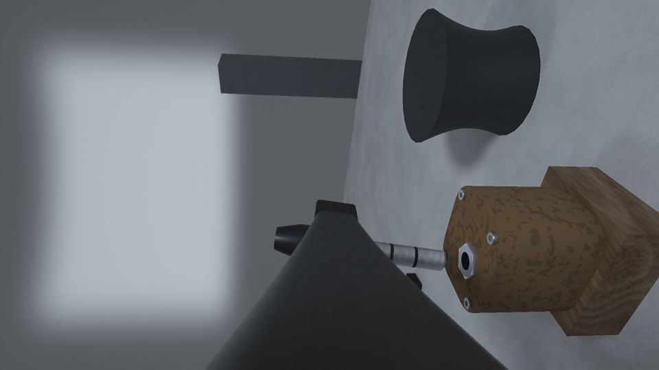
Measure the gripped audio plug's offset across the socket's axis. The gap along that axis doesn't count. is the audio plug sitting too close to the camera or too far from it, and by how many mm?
too close to the camera, 19 mm

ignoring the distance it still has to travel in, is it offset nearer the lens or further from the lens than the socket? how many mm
nearer the lens, 19 mm

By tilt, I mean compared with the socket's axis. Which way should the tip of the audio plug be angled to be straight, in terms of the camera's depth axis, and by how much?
Away from the camera, 2°

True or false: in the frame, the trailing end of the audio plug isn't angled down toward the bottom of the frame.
True

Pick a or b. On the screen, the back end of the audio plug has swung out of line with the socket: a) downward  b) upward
b

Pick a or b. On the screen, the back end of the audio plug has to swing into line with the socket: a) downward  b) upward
a
